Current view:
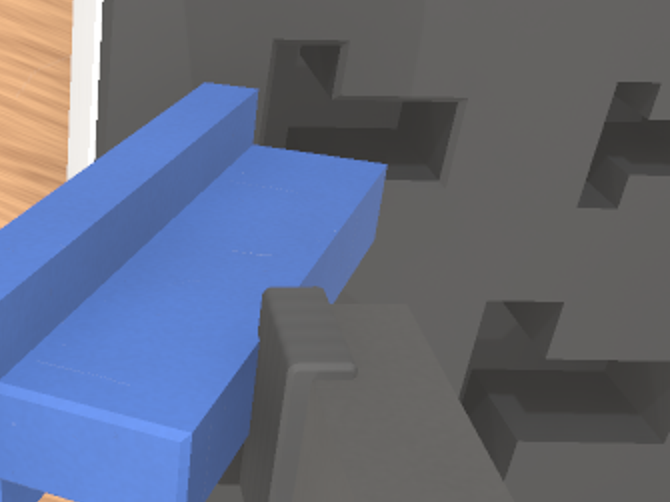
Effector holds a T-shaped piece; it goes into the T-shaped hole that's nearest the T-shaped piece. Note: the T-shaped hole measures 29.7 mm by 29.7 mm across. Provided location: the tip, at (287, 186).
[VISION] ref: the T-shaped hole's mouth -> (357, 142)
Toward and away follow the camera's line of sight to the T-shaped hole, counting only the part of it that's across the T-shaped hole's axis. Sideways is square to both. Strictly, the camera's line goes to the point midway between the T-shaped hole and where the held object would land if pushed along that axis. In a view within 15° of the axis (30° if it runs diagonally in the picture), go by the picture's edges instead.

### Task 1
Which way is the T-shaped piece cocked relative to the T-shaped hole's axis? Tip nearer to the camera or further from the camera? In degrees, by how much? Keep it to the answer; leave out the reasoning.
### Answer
17.7° further

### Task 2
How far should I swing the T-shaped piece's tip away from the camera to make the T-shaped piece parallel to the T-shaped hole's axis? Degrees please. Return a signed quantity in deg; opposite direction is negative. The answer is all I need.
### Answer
-17.7

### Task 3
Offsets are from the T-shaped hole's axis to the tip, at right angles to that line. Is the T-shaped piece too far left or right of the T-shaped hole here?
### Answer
left

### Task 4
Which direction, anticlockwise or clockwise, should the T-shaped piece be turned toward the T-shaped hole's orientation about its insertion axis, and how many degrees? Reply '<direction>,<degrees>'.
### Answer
clockwise,2.0

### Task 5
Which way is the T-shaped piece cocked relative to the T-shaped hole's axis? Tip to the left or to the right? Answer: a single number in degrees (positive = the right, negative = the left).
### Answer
21.3

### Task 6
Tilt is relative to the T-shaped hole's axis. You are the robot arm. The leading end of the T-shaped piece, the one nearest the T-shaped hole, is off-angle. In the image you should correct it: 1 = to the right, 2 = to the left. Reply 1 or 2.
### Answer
2
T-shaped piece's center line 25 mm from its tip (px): (233, 245)
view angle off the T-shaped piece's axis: 24.4°
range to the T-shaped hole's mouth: 18.5 cm
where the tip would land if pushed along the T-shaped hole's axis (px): (273, 157)
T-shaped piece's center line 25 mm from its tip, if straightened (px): (323, 258)
